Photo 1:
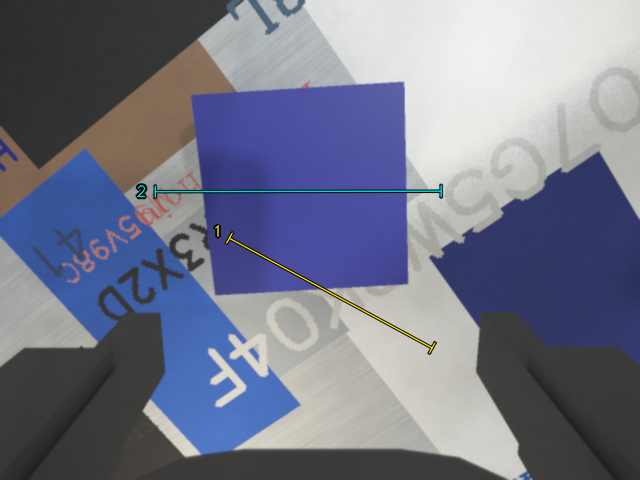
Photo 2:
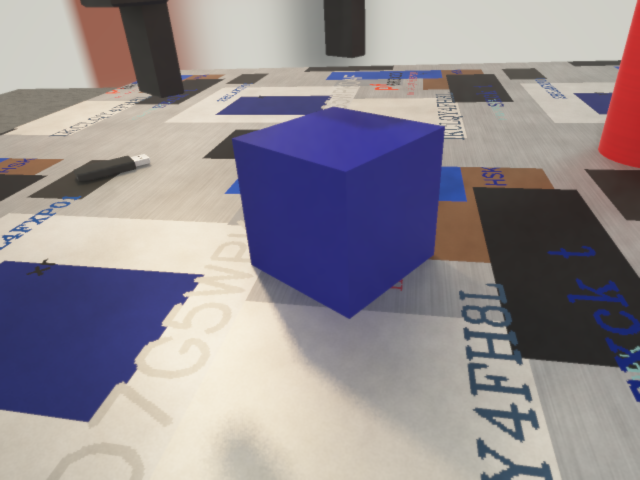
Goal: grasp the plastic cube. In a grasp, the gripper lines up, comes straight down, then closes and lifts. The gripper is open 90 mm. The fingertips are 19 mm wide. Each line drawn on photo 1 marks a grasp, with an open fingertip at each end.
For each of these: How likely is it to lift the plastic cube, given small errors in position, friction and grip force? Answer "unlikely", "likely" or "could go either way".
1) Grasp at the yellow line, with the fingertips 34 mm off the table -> unlikely
